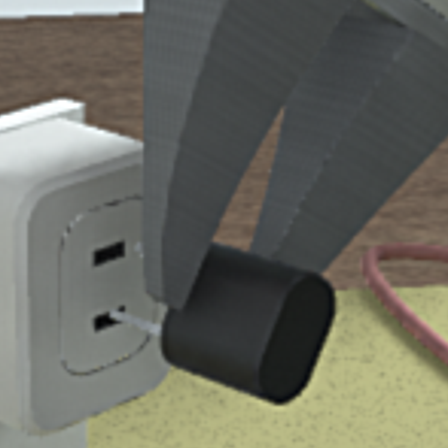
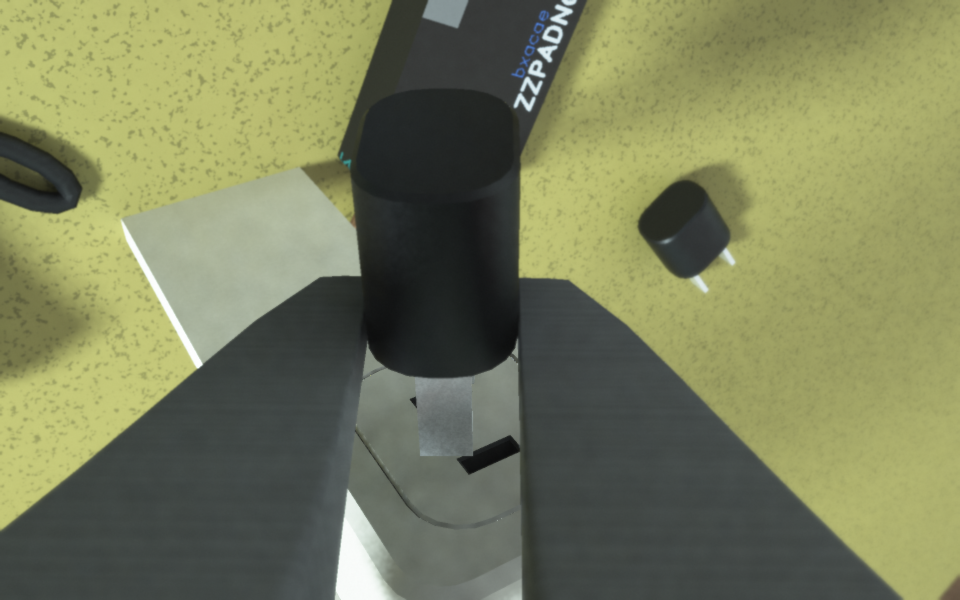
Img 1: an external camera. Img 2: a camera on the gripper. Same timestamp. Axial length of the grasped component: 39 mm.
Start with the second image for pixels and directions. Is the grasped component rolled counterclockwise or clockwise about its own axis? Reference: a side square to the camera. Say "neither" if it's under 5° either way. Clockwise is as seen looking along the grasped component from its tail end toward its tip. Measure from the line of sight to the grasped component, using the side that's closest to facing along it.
neither

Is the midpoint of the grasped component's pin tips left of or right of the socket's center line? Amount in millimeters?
left, 2.0 mm

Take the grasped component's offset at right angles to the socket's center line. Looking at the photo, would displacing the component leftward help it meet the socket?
No

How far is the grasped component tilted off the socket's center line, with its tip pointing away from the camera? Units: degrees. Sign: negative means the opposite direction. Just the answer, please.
0

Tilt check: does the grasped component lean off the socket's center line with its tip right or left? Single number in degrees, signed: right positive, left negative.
0

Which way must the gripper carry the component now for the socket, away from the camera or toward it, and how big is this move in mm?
Away from the camera, 1.9 mm.

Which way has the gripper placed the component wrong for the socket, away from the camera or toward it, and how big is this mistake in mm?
Toward the camera, 1.9 mm.

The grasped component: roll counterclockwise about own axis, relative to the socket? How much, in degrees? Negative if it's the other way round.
-31

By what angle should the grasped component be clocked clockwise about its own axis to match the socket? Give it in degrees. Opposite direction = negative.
-31
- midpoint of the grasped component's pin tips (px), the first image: x=132, y=283
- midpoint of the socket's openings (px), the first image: x=109, y=286
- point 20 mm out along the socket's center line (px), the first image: x=189, y=315
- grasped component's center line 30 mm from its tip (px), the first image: x=256, y=325
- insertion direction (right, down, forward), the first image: [-0.69, -0.36, 0.63]
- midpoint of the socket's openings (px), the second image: x=464, y=423
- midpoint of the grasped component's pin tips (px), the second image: x=448, y=416
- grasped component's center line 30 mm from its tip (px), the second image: x=440, y=215
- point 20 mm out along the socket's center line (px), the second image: x=459, y=301
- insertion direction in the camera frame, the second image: [0.02, 0.79, 0.61]
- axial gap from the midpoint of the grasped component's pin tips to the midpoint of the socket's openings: 3.4 mm
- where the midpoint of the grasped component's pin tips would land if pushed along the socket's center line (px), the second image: x=449, y=435
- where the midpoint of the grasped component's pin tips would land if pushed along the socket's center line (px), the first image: x=119, y=279
